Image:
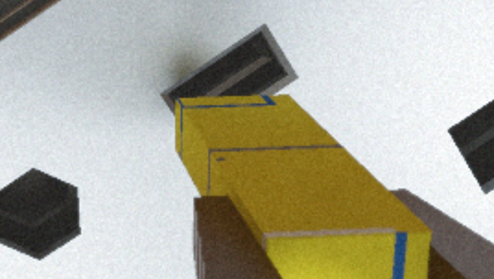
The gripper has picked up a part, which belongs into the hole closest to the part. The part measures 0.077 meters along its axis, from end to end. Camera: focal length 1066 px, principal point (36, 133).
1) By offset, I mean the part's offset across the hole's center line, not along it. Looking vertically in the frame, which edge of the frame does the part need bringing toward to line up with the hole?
The top edge
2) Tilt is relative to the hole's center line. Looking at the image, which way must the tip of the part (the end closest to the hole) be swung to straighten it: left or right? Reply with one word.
left
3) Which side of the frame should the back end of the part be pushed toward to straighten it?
Right
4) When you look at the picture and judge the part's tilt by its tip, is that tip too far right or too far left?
The tip is too far right.
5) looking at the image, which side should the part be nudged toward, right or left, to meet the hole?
right
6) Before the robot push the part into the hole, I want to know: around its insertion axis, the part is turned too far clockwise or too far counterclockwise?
Too far clockwise
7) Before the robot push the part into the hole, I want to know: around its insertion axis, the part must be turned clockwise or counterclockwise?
Counterclockwise
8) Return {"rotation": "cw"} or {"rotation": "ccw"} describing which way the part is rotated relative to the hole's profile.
{"rotation": "cw"}
